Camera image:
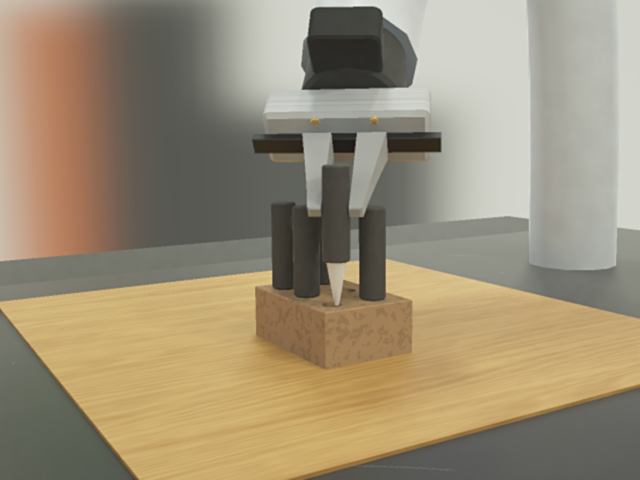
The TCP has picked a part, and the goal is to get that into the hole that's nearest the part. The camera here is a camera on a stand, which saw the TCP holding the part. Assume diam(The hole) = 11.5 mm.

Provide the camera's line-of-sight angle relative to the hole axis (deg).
77.0

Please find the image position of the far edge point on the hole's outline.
[331, 302]

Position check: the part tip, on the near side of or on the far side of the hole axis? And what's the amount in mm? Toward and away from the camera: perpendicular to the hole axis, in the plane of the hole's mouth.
Can't tell exactly from this view: somewhere between 8 mm to the near side and 3 mm to the far side. I'd look again from closer, or from another side.

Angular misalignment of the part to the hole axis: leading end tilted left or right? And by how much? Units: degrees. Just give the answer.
0.0°

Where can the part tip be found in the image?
[336, 304]

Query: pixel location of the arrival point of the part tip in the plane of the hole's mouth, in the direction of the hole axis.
[336, 305]

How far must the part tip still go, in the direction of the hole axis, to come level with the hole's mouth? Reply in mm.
0 mm

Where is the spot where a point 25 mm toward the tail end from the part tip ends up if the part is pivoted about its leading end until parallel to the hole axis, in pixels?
[336, 259]

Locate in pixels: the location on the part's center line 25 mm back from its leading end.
[336, 259]

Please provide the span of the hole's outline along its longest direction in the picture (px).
21

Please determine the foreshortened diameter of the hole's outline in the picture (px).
5

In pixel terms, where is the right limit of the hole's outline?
[342, 304]

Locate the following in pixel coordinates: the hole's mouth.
[331, 304]

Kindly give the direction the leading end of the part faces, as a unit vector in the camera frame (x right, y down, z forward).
[0.01, 0.99, 0.13]
